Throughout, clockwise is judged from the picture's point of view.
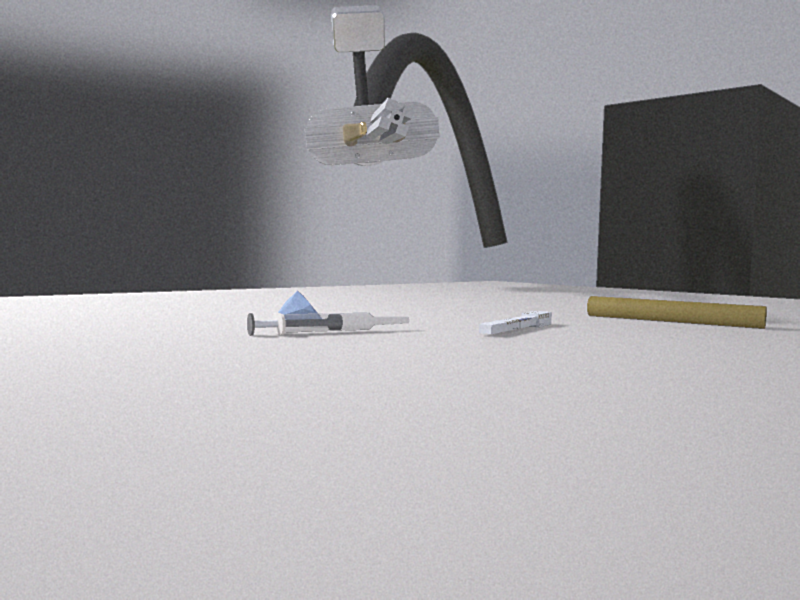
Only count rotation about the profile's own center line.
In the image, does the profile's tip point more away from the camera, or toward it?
Toward

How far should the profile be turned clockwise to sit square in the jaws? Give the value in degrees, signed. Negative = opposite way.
-25.1

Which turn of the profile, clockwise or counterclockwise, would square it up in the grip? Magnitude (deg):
Counterclockwise, 25.1 degrees
